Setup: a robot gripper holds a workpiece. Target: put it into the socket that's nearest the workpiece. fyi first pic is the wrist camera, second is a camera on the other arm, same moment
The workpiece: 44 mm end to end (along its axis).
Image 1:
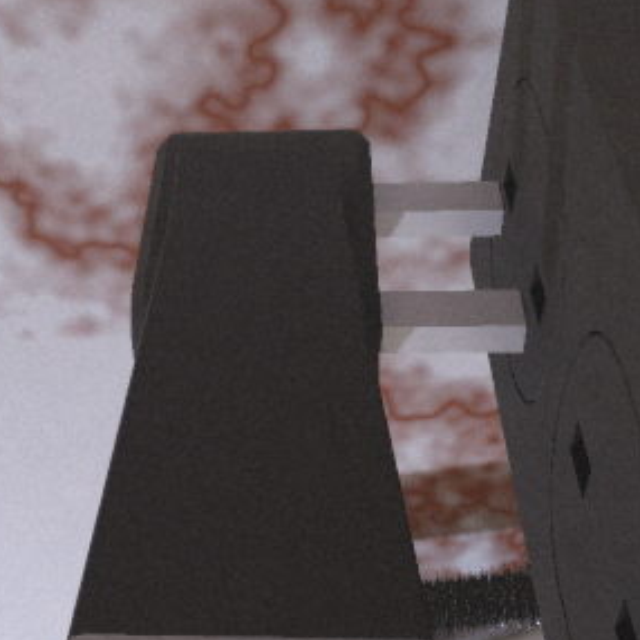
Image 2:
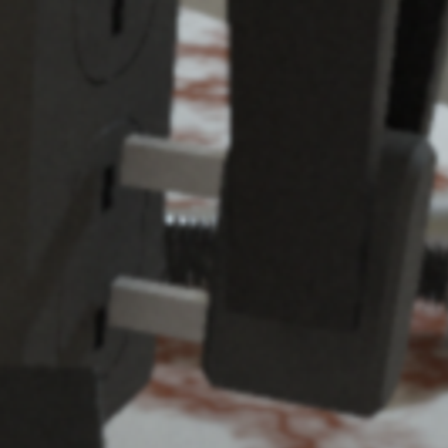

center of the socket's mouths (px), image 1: (523, 237)
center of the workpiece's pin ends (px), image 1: (513, 261)
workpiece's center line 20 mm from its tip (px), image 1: (348, 263)
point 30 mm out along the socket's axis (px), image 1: (281, 234)
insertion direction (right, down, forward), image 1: [1.00, 0.01, 0.00]
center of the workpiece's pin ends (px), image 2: (117, 230)
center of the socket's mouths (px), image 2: (103, 259)
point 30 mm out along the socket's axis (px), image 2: (294, 293)
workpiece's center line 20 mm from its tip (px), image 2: (246, 253)
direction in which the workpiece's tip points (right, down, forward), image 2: [-0.92, -0.23, 0.31]
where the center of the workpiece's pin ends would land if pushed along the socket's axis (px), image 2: (105, 228)
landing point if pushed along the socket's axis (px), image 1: (529, 261)

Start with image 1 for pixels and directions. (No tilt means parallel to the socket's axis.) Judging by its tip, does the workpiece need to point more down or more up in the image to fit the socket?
down

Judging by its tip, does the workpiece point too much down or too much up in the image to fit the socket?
up

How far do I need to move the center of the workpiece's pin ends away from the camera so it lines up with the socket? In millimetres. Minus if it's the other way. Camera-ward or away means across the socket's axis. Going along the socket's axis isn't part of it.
4.0

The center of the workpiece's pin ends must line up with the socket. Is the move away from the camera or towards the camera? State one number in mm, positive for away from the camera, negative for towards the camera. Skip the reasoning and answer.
4.0

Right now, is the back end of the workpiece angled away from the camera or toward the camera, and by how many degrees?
Away from the camera, 3 degrees

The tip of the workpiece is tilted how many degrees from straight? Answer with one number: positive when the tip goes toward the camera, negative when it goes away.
+3°

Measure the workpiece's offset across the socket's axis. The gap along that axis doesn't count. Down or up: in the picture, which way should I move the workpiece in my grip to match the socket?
up

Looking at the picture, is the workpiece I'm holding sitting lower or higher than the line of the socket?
lower
